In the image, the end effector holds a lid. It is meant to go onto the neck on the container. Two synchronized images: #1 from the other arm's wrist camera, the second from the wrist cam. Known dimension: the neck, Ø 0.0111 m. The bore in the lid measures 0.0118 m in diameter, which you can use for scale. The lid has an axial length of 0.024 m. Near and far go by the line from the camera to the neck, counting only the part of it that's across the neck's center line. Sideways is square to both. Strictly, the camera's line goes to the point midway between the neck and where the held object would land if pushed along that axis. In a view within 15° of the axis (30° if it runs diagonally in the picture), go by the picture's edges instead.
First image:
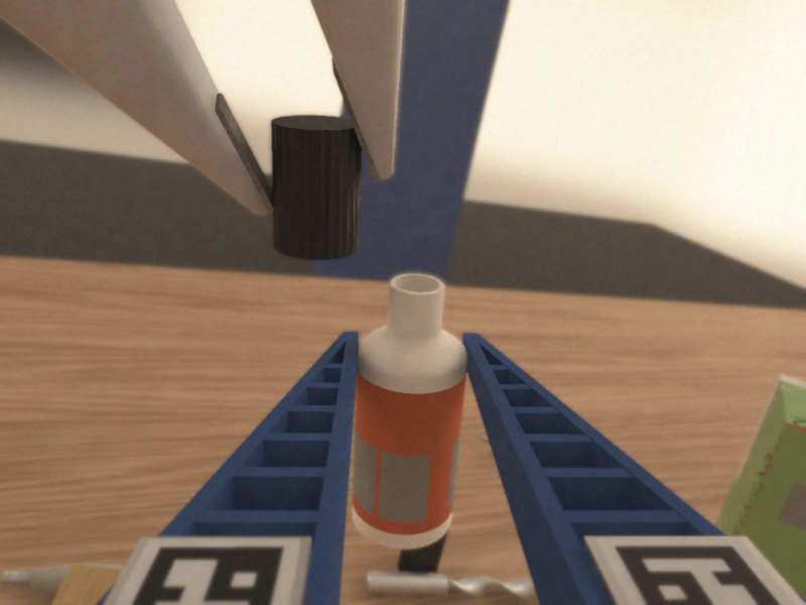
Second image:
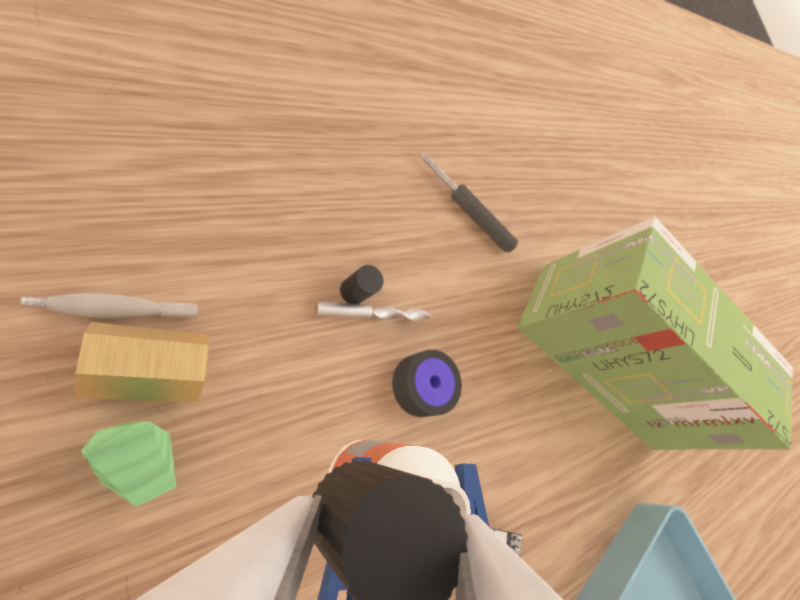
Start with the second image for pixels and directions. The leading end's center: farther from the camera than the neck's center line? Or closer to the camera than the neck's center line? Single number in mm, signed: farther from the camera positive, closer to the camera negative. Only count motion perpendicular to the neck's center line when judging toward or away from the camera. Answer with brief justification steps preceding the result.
The second image: leading end at (357, 511), neck at (446, 511)
The first image: leading end at (316, 245), neck at (417, 283)
Let g be the gap along the axis, d the offset away from the second image's camera, and s the offset downward in the second image
s ≈ 6.8 mm
In the second image it looks -14.1 mm out along the axis: 0.46 g + 0.88 d - 0.07 s = -14.1
In the first image it looks 6.1 mm out along the axis: 0.93 g - 0.12 d - 0.36 s = 6.1
Solving: g = 6.7 mm, d = -19.0 mm
Final answer: -19.0
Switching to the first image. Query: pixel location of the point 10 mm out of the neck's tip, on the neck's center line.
(420, 235)
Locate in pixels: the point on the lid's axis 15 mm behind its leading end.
(316, 169)
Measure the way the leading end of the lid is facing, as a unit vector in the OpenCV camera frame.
[-0.05, 0.91, 0.40]
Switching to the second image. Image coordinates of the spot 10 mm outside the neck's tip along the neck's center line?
(470, 522)
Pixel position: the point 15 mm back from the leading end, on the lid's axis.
(385, 531)
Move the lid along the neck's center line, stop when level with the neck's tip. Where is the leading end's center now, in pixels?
(347, 504)
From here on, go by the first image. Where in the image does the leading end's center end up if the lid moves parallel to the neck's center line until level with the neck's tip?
(316, 277)
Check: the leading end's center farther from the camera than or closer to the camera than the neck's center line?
farther
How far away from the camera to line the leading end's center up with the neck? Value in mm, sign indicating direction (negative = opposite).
-0.9
